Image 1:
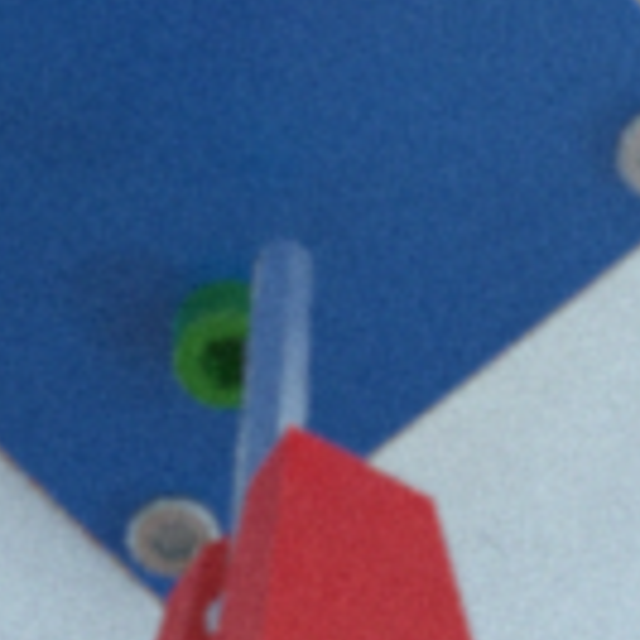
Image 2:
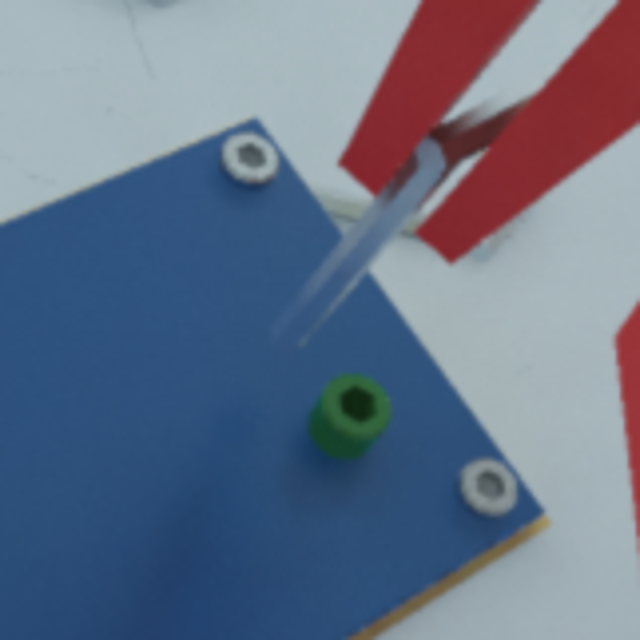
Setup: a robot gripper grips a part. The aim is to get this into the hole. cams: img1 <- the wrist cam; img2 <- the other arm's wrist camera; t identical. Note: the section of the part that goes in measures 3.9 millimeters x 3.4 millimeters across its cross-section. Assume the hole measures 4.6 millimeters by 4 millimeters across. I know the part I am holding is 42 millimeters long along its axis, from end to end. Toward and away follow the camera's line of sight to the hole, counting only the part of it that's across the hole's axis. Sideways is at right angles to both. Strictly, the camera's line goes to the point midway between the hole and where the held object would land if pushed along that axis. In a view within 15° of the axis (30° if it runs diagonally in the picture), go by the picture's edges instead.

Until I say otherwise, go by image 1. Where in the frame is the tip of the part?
(283,262)
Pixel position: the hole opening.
(228,363)
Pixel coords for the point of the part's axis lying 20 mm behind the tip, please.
(272,417)
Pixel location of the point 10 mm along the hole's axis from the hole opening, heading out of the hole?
(230,429)
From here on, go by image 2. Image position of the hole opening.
(358,404)
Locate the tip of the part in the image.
(286,337)
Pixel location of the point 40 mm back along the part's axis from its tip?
(443,149)
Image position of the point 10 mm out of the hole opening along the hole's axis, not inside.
(388,361)
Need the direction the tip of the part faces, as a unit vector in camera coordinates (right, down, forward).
[-0.40, 0.36, 0.84]
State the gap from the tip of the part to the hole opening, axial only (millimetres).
3.9 mm
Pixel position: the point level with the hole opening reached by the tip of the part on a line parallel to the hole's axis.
(275,354)
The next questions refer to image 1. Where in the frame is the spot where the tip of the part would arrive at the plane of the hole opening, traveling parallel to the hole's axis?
(281,239)
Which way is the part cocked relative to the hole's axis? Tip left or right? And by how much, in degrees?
right, 3.8 degrees
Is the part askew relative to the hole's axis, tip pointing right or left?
right
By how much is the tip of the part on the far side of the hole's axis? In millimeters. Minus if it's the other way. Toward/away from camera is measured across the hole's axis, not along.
-9.3
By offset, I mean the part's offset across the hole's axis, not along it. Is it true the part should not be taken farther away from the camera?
No
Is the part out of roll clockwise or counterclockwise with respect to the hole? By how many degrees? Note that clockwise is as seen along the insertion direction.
counterclockwise, 3.6 degrees
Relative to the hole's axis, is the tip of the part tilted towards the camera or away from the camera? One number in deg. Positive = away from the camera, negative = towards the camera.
-3.8
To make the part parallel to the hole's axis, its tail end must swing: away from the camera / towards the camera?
towards
